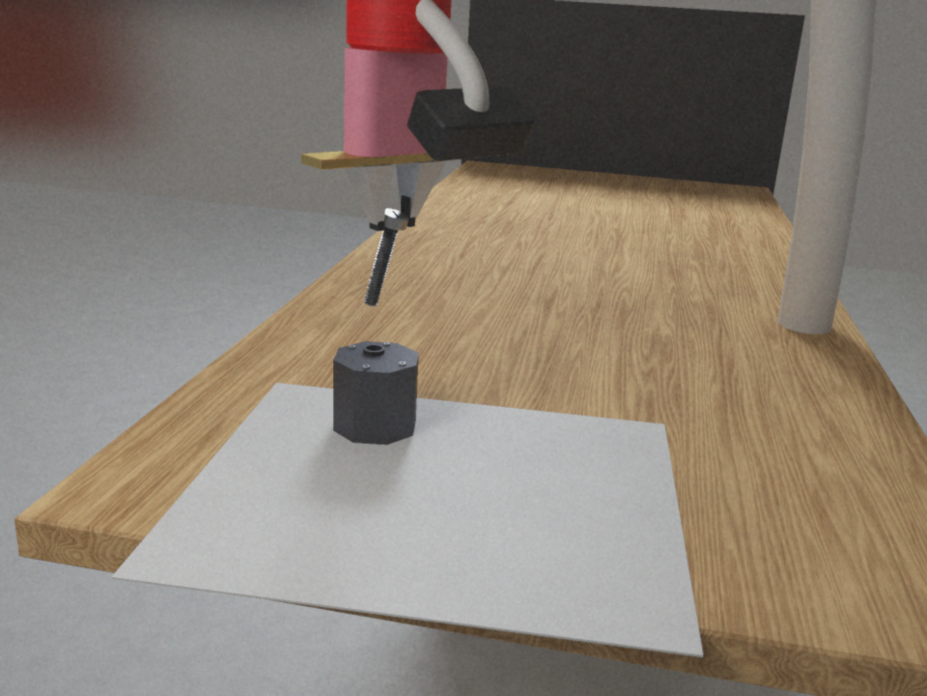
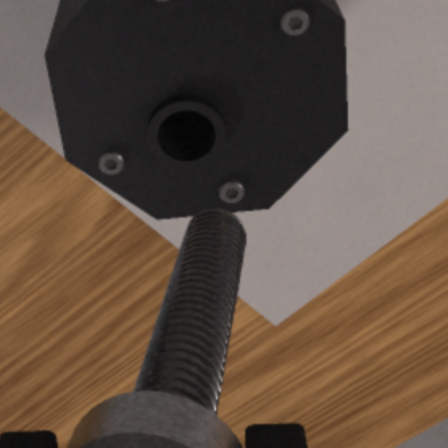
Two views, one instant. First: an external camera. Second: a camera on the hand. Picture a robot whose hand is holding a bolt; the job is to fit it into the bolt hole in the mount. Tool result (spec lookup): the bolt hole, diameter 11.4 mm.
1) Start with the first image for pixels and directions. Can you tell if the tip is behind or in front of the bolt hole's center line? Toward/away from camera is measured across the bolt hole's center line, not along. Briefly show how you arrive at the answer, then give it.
The first image: tip at (370, 303), bolt hole at (374, 348)
The second image: tip at (216, 234), bolt hole at (186, 136)
Let g be the gap along the axis, d the offset away from the first image's camera, and s the offset to the right in the first image
s ≈ -3.3 mm
In the first image it looks 30.3 mm out along the axis: 0.93 g + 0.36 d = 30.3
In the second image it looks 4.1 mm across the axis (right is positive): -0.57 d - 0.82 s = 4.1
Solving: g = 33.5 mm, d = -2.4 mm
=> In front

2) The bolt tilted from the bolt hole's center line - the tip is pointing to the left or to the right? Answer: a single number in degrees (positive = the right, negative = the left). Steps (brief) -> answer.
Tip at (370, 303)
50 mm back along its center line: (389, 236)
If it were straight, that would be at (371, 232)
The difference has a component of 17.3 px to the right
At about 1.51 px/mm, that's 17.3 / 1.51 = 11.5 mm
Its back end leans asin(11.5 / 50) = 13° that way, so its tip points to the left
=> -13

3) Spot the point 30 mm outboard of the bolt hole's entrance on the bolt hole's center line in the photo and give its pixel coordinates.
(375, 307)

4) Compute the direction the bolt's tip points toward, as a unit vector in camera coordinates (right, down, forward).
[-0.29, 0.88, 0.39]

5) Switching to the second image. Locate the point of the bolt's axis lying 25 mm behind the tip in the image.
(197, 310)

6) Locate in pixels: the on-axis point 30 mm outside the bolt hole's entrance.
(190, 224)

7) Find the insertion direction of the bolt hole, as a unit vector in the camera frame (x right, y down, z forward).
[0.04, -0.47, 0.88]

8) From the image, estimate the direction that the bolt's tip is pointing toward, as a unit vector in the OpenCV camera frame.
[0.20, -0.30, 0.93]

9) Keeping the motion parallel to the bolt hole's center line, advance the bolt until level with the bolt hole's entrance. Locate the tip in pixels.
(207, 134)

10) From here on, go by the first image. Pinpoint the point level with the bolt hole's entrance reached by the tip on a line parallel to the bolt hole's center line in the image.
(369, 349)

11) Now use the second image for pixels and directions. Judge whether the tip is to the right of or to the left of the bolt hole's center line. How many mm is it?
Right, 4.1 mm

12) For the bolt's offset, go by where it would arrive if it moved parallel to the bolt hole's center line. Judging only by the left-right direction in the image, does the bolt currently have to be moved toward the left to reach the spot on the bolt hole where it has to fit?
Yes
